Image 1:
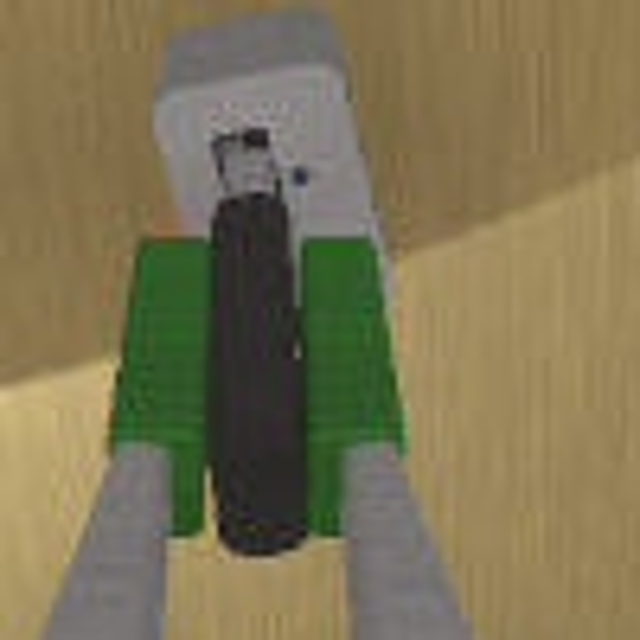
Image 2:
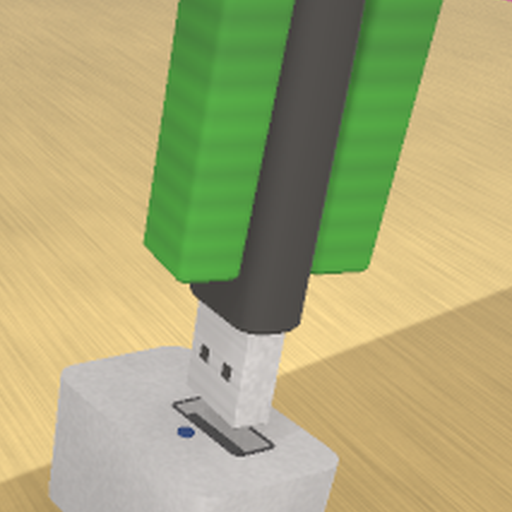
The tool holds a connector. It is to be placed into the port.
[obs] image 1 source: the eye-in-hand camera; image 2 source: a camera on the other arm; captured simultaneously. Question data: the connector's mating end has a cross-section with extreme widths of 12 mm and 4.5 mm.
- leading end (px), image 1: (253, 196)
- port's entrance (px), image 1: (252, 185)
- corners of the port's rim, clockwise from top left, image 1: (216, 140), (261, 131), (286, 228), (242, 237)
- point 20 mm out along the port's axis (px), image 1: (252, 278)
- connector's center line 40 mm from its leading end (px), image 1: (258, 433)
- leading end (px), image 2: (225, 404)
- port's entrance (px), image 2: (221, 424)
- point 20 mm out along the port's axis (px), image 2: (254, 266)
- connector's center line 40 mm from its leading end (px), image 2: (288, 38)
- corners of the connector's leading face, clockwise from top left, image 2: (185, 385), (218, 381), (268, 425), (232, 430)
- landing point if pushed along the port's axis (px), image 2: (221, 425)
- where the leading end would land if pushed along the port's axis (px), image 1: (253, 185)

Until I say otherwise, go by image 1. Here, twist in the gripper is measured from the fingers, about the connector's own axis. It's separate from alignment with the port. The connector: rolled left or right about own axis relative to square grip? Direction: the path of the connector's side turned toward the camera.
left

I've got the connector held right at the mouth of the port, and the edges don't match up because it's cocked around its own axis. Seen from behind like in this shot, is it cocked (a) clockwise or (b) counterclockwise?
a

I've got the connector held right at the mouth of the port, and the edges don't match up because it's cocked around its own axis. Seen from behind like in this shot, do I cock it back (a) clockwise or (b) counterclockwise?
b

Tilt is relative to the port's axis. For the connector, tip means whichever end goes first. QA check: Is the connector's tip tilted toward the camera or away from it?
The tip is tilted 3° toward the camera.

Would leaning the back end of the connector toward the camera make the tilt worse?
No

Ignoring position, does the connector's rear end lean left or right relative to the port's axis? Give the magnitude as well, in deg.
0°
